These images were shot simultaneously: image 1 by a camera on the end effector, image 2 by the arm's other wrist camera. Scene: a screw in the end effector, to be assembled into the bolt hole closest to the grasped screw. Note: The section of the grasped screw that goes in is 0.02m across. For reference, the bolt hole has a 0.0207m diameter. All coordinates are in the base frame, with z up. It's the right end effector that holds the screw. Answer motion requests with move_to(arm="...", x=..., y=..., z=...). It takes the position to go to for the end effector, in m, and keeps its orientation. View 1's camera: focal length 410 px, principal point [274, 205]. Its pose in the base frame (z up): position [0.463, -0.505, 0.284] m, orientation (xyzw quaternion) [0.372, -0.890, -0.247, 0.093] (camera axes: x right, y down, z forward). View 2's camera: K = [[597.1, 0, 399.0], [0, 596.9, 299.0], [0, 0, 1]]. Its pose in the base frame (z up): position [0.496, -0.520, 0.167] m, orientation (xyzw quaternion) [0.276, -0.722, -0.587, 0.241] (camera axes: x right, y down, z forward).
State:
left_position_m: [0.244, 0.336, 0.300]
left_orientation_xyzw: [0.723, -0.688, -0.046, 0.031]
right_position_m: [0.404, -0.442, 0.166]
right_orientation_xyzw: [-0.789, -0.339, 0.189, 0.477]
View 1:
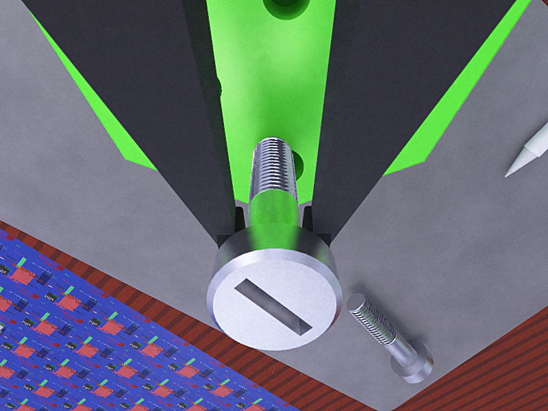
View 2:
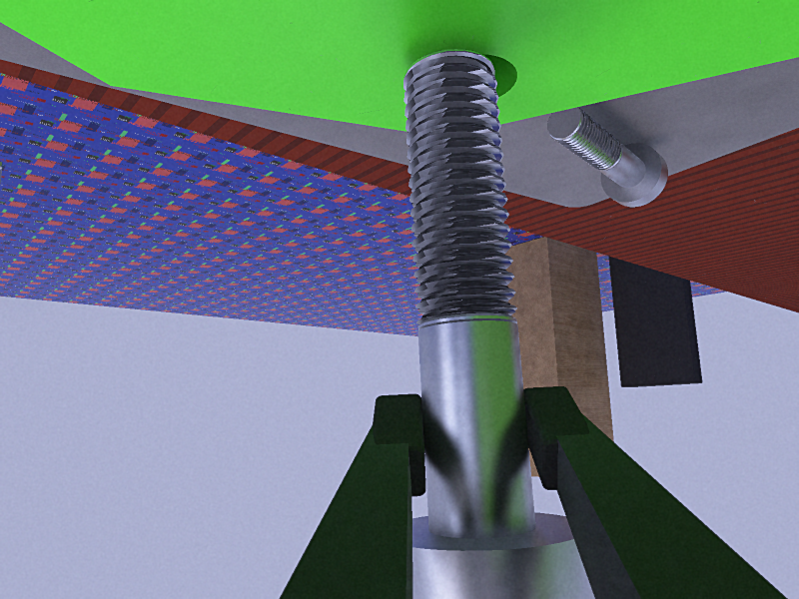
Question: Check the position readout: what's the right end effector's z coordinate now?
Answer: 0.166

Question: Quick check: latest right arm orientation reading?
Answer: [-0.789, -0.339, 0.189, 0.477]

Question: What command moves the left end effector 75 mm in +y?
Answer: move_to(arm="left", x=0.244, y=0.411, z=0.300)
